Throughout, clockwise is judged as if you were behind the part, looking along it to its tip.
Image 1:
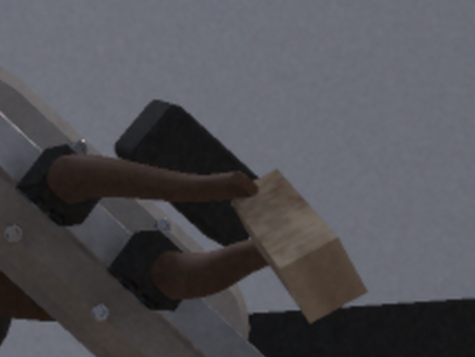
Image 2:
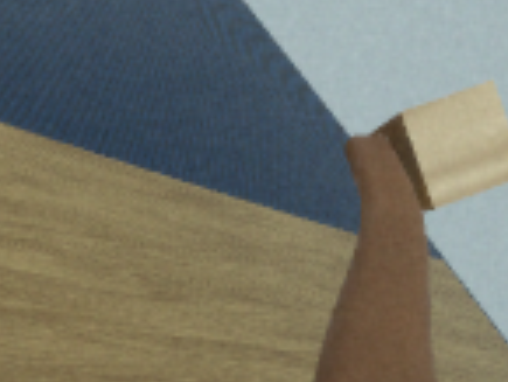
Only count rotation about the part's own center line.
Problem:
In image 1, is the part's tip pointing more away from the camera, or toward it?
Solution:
toward

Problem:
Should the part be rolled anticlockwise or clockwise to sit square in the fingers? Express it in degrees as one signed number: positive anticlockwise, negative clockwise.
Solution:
-17.4
